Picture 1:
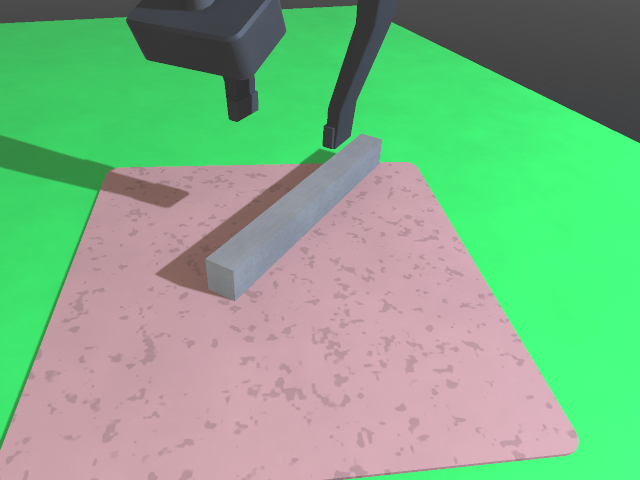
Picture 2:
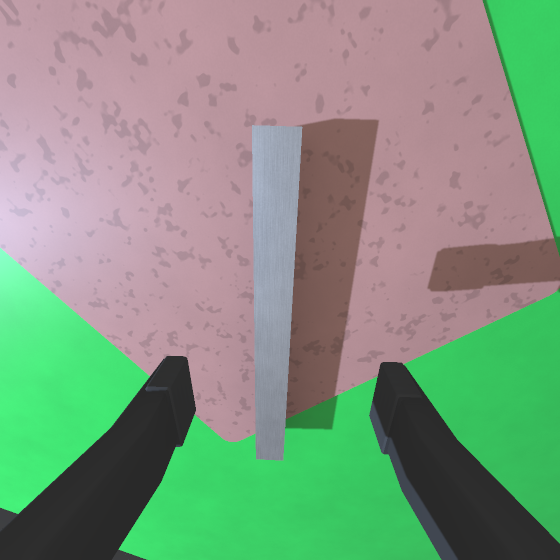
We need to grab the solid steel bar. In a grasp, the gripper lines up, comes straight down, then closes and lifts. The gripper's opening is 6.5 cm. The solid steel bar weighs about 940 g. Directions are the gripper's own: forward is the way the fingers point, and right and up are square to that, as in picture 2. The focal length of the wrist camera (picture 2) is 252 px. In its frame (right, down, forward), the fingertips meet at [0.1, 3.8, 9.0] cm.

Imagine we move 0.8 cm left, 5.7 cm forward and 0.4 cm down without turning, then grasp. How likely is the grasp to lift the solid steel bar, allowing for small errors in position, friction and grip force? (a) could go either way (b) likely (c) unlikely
a

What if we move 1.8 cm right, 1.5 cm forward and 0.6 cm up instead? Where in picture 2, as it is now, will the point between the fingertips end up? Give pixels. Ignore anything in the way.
[329, 347]

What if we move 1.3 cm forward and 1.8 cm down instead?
[282, 395]

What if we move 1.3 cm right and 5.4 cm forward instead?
[308, 311]

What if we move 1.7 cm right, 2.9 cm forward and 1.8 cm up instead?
[323, 303]
